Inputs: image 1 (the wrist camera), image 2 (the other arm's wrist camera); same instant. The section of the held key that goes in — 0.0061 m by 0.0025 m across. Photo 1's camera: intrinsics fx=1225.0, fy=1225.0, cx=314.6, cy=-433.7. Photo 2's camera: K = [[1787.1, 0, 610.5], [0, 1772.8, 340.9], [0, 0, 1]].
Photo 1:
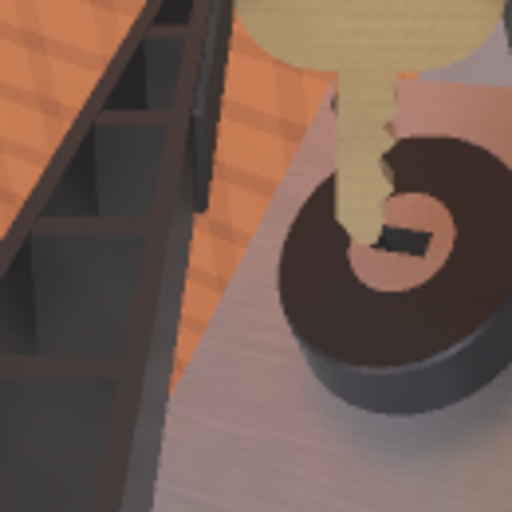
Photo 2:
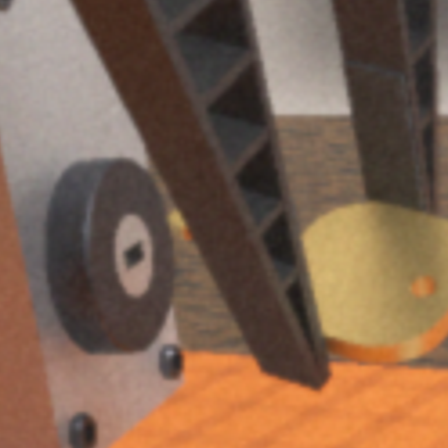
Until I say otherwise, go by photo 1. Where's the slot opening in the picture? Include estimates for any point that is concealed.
(401, 240)
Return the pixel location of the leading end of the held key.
(366, 235)
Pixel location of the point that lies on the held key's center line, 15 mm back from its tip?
(367, 110)
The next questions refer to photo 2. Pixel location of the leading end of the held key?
(172, 220)
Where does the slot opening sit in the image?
(133, 255)
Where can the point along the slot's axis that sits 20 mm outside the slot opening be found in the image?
(262, 248)
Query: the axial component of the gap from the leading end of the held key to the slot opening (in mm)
7.1 mm
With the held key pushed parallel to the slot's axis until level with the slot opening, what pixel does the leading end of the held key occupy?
(127, 222)
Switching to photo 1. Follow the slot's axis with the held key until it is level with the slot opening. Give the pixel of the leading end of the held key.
(387, 283)
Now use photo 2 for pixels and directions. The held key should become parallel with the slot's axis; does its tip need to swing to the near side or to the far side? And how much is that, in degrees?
Near side, 10.8 degrees
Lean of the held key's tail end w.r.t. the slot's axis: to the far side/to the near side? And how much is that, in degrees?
Near side, 10.8 degrees
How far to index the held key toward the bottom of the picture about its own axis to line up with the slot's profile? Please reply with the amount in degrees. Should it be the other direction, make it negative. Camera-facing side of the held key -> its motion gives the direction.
-25.6
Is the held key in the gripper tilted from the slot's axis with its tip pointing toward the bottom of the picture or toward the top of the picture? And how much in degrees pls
Up, 17.0 degrees
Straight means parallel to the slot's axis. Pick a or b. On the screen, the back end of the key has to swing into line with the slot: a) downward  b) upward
b
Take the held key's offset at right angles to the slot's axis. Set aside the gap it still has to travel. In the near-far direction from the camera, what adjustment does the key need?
Move it farther from the camera.
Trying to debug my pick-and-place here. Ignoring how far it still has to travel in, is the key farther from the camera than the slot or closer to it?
Closer
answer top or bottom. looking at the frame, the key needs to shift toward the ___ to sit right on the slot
bottom
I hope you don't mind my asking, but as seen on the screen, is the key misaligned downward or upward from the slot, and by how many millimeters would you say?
Upward, 4.9 mm
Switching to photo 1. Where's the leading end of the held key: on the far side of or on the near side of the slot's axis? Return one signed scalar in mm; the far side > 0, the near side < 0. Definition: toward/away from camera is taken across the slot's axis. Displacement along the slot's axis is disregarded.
-4.0
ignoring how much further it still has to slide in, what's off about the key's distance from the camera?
it's too close
